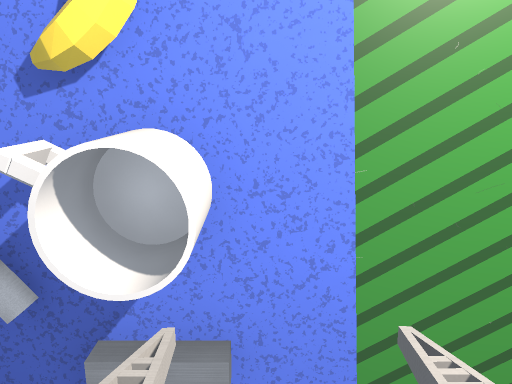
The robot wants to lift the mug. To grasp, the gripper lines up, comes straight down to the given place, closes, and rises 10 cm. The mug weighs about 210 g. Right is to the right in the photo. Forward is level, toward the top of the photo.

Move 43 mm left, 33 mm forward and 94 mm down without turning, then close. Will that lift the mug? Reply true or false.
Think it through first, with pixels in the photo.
Open fingertips: [127, 183] and [264, 182]
Their height above the table: 53 mm
Way in: clear.
The fingers overlap it by 24 mm from their tips.
Width at the pads: 7 mm
Once gripped, the pads press on it head-on.
Weight: about 210 g
Center of mass: [129, 197], 44 mm horizontally from the middle of where it's gripped
The pads can hold that.
Answer: true
